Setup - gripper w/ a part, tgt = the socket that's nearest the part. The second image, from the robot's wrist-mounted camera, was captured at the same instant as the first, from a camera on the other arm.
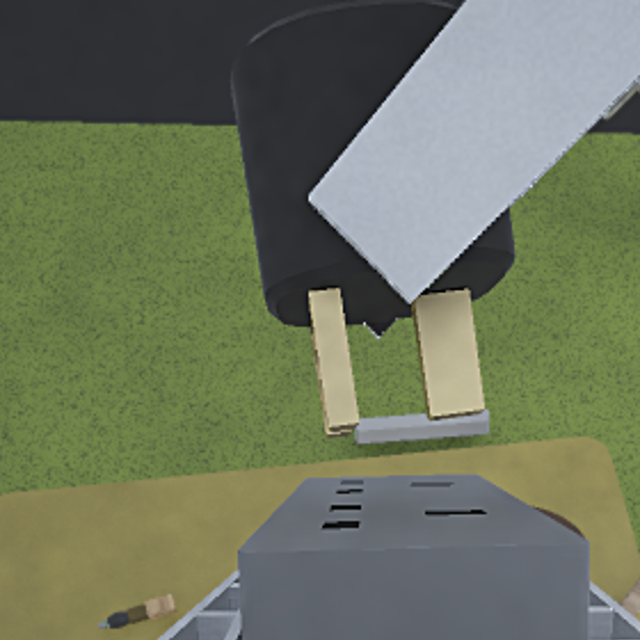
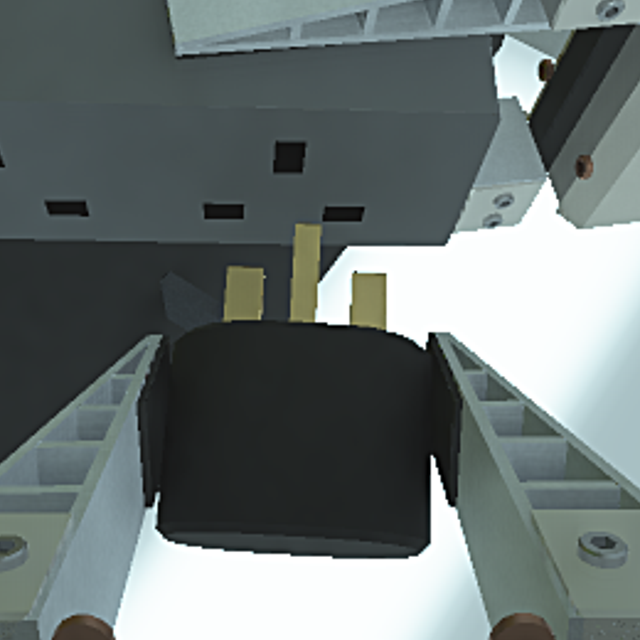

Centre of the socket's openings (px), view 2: (286, 183)
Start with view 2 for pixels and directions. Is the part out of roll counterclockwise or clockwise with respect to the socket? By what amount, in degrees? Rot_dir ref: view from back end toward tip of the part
Counterclockwise, 4.0°
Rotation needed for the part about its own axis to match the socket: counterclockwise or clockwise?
Clockwise
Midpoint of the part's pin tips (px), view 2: (307, 251)
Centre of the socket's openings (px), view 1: (405, 513)
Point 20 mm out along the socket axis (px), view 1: (403, 380)
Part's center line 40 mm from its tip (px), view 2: (295, 488)
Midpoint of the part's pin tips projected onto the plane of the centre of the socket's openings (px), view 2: (306, 183)
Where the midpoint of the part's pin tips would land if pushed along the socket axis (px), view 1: (407, 516)
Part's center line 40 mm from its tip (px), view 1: (365, 141)
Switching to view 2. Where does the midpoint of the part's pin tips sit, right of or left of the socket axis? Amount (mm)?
Right, 3.5 mm
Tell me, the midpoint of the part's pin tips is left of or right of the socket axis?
Right
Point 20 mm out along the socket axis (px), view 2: (287, 284)
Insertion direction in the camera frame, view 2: [0.00, -0.91, 0.41]
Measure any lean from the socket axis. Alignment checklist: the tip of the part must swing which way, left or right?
left
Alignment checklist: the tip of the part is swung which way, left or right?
right
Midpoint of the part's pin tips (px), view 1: (405, 424)
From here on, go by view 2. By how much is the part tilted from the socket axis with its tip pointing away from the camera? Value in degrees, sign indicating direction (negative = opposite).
-6.6
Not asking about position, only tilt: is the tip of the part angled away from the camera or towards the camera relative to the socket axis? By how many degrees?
Towards, 6.6°
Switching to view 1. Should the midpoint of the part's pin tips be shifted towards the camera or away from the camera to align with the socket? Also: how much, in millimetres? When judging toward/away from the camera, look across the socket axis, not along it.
Away, 3.5 mm
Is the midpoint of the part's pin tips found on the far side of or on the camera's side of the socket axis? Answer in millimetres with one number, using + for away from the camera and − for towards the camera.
-3.5
